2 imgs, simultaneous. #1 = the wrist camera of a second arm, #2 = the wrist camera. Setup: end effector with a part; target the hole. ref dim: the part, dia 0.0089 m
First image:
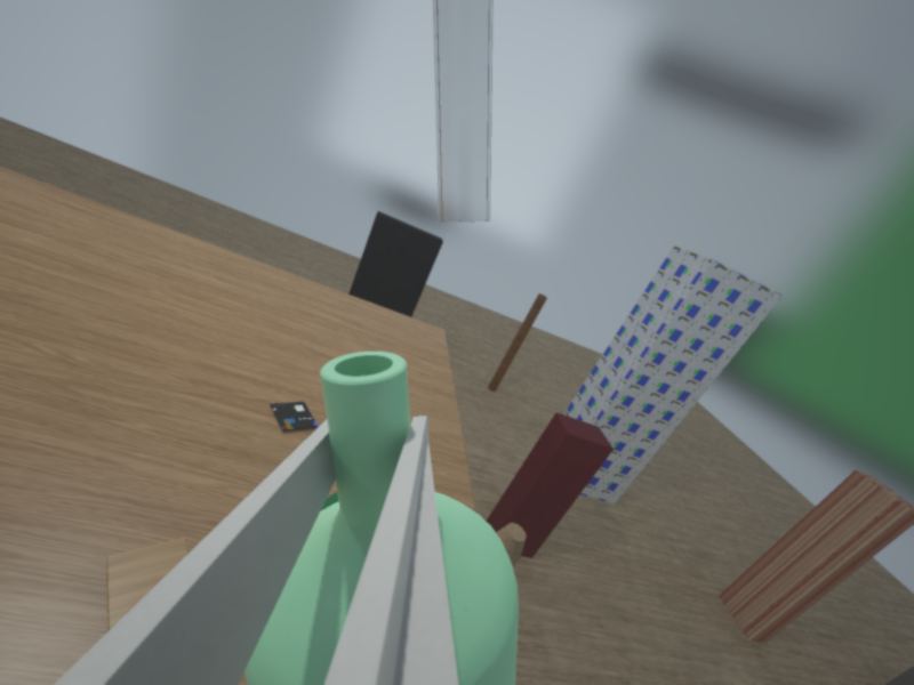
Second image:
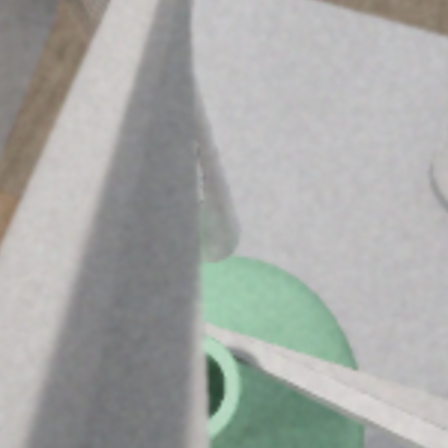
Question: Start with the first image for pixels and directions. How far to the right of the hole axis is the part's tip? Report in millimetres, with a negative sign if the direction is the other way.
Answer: 19

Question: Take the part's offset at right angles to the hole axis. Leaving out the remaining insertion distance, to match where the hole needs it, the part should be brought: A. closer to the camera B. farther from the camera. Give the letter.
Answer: A

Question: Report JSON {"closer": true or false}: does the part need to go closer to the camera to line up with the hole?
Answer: {"closer": true}

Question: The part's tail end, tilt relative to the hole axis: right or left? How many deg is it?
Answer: 0 degrees

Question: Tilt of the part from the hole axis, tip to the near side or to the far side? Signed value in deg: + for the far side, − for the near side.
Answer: 0

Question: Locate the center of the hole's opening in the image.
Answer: (364, 365)

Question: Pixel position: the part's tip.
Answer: (464, 221)

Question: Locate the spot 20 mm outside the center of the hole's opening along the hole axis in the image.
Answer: (352, 255)

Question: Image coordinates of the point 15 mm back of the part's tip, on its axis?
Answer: (463, 123)

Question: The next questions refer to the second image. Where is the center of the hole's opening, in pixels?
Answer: (193, 387)

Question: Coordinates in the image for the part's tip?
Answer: (213, 231)

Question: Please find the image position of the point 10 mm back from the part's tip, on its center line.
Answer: (207, 216)

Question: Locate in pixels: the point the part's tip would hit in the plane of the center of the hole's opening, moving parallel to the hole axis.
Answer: (225, 262)

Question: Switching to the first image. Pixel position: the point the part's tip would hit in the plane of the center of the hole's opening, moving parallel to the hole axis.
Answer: (466, 357)

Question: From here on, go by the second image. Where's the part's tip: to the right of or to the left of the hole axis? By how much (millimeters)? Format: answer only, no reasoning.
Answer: 5 mm right

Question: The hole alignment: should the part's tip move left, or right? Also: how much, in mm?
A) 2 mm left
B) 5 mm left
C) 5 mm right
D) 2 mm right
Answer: B

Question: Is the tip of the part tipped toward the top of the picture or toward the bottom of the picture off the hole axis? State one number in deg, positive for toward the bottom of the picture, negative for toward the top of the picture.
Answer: 0
